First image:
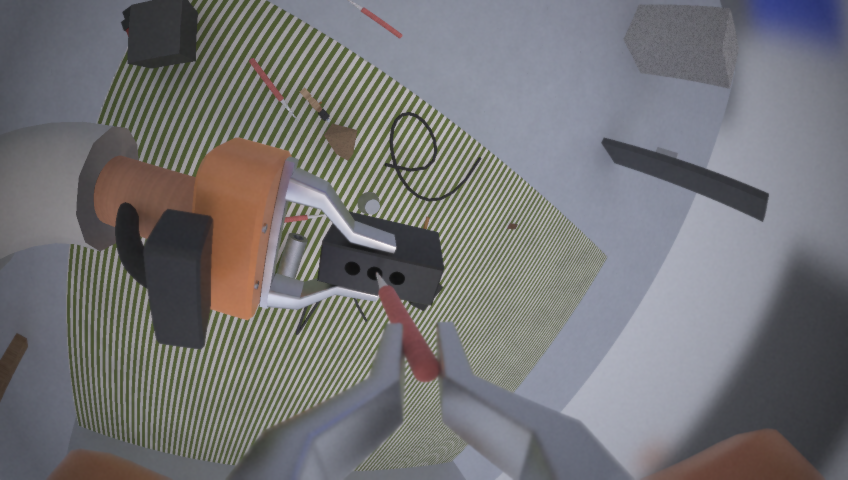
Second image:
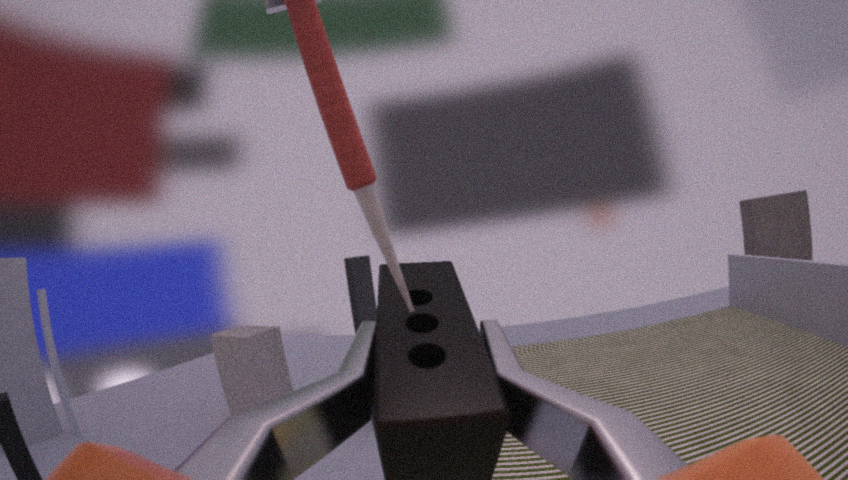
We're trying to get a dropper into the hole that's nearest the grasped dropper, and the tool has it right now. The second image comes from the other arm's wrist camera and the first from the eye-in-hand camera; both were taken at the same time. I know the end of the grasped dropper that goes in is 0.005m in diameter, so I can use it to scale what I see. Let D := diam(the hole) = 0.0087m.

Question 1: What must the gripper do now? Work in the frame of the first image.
Tilt the dropper's rear end 10° left and 18° away from the camera, pivoting on its tip. Move the dropper 2.3 mm away from the camera. Then push it straight in.
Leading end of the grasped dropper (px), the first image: (376, 273)
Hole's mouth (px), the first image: (374, 273)
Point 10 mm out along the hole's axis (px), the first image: (372, 283)
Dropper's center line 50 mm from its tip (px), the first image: (393, 306)
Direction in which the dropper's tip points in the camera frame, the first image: [-0.27, -0.14, 0.95]
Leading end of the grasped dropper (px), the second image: (412, 311)
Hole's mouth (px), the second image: (421, 322)
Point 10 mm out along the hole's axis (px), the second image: (421, 289)
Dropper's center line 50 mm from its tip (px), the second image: (338, 117)
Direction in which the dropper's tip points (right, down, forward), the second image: [0.33, 0.92, 0.22]
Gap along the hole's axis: 3.1 mm
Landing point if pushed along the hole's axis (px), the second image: (412, 320)
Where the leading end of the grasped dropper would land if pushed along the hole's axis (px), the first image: (377, 270)
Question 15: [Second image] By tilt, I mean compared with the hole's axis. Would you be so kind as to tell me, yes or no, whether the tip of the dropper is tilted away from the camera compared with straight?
No
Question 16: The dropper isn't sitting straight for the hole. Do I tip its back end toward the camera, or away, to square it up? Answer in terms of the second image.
Toward
